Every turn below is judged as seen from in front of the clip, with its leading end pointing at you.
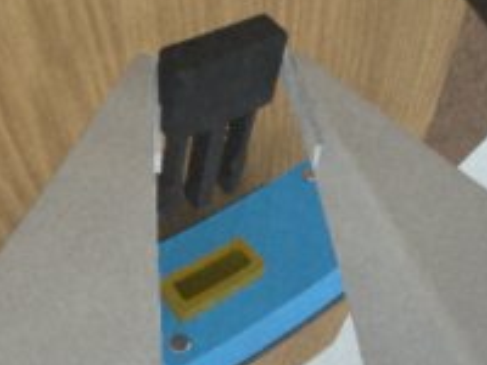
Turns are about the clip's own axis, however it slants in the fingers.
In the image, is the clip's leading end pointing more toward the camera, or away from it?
Away

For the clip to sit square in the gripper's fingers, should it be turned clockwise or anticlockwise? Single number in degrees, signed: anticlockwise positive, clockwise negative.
28
